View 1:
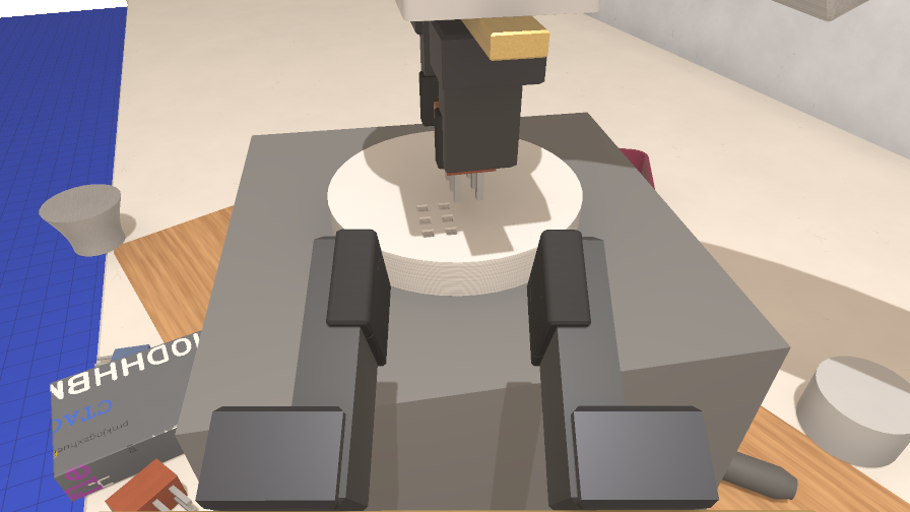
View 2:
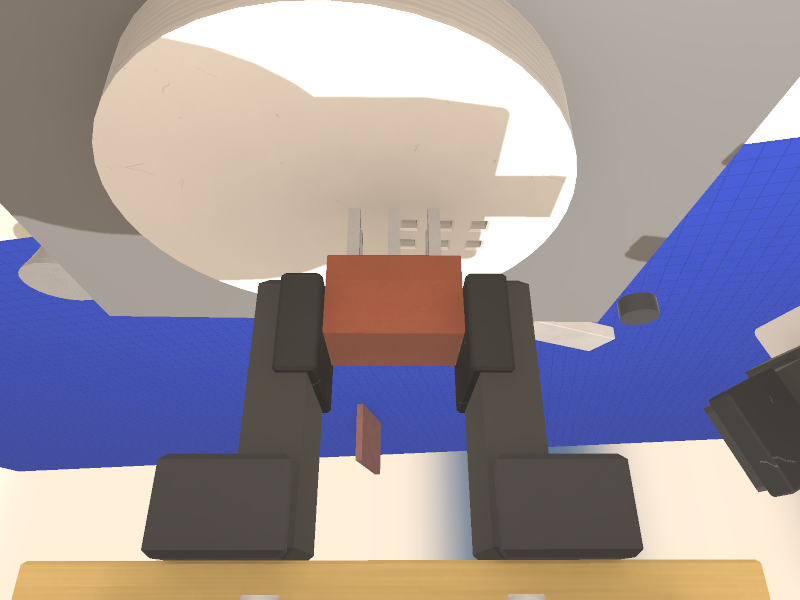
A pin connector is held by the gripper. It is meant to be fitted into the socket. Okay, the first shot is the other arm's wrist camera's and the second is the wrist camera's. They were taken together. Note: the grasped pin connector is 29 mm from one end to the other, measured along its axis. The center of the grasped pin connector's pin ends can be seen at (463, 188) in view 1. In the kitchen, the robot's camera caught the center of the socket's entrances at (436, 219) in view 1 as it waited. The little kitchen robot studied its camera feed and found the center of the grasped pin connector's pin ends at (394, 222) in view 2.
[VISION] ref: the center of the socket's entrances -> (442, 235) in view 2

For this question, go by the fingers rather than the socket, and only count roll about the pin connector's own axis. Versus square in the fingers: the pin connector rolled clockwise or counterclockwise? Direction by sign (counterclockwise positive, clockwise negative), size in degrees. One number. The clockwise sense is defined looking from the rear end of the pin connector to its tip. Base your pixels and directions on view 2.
0
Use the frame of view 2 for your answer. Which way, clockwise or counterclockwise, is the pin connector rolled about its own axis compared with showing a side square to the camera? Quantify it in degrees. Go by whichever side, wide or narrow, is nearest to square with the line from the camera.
0°
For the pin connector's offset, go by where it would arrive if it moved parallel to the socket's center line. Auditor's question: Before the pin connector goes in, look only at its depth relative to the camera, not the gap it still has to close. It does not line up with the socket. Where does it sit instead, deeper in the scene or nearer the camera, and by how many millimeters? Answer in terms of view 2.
Nearer the camera, 12.7 mm
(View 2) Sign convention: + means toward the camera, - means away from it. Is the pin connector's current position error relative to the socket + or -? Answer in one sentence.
The error is +.
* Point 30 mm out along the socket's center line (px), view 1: (434, 141)
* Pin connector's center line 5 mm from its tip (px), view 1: (463, 176)
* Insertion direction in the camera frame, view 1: [-0.01, 0.79, 0.61]
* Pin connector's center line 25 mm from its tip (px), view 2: (393, 331)
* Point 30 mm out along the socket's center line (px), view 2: (447, 356)
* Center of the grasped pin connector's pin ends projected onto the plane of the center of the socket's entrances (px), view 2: (394, 204)
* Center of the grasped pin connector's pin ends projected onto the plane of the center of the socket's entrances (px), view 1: (463, 199)
